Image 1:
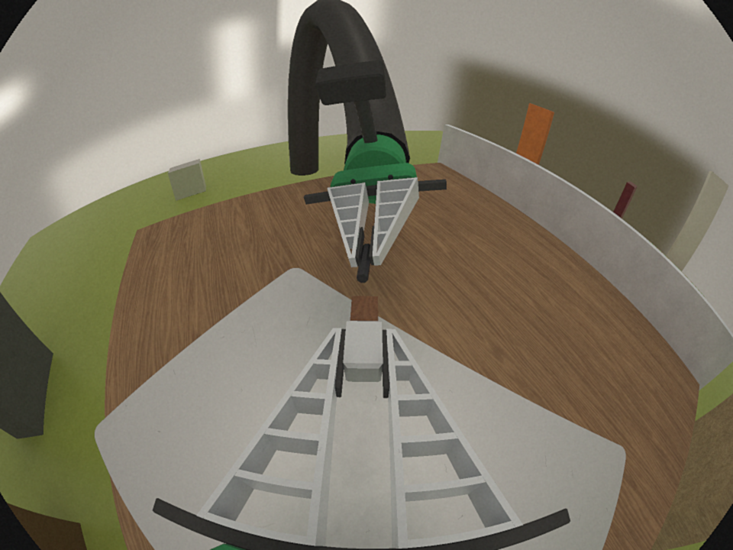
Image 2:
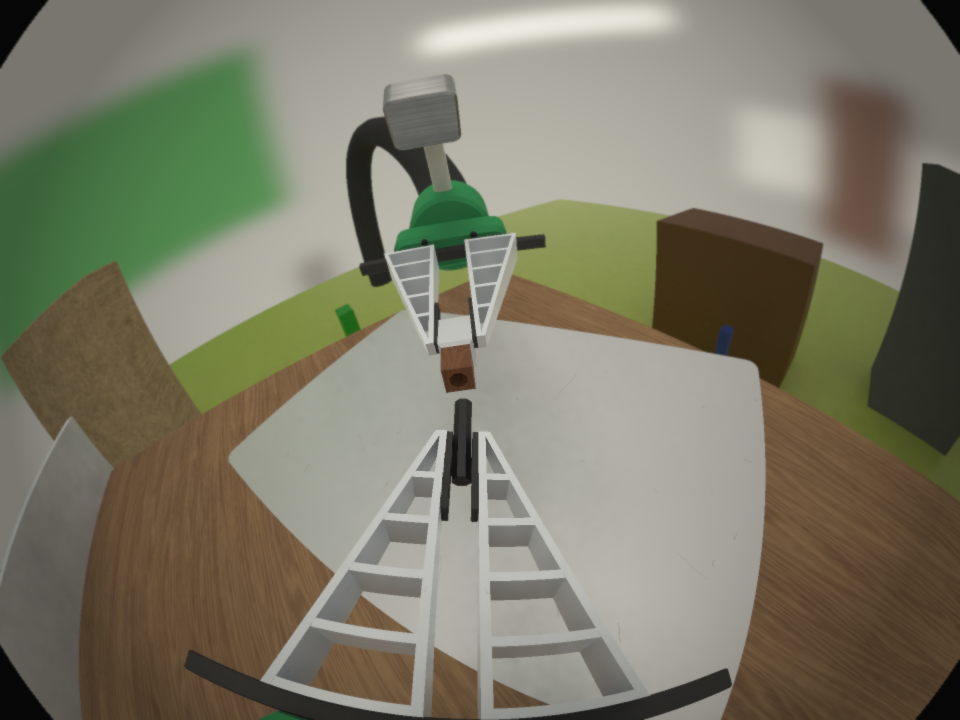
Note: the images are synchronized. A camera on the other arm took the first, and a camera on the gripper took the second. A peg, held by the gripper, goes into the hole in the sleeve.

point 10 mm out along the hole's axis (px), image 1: [365, 291]
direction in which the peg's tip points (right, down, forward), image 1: [-0.08, 0.59, -0.80]
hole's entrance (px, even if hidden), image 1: [364, 304]
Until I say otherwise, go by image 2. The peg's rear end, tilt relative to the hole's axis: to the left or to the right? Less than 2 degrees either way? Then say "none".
left
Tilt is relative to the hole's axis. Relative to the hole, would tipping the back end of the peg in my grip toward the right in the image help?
Yes
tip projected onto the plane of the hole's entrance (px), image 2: [461, 375]
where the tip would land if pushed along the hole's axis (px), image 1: [361, 301]
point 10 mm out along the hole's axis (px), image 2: [459, 395]
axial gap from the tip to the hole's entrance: 17.9 mm
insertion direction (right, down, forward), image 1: [-0.01, 0.65, -0.76]
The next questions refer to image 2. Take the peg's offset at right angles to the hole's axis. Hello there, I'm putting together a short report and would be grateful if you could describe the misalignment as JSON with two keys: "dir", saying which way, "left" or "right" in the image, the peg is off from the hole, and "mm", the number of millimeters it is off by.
{"dir": "right", "mm": 1.6}
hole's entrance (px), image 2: [458, 380]
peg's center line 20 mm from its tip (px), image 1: [365, 259]
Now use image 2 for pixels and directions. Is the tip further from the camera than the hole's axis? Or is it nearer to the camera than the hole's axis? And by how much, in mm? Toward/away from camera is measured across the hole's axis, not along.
2.7 mm nearer
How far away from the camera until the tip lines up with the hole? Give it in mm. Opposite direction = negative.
2.7
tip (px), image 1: [362, 278]
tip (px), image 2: [463, 403]
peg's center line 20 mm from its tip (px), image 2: [462, 445]
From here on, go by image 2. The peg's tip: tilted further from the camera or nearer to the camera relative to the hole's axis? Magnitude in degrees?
5 degrees nearer
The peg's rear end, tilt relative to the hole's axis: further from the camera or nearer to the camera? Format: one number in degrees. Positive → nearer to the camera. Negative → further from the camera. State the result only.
-5
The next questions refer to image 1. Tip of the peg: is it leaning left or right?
Left.
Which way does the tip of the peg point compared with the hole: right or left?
Left
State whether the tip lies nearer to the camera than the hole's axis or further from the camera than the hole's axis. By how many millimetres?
2.4 mm nearer
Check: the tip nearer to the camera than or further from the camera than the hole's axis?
nearer
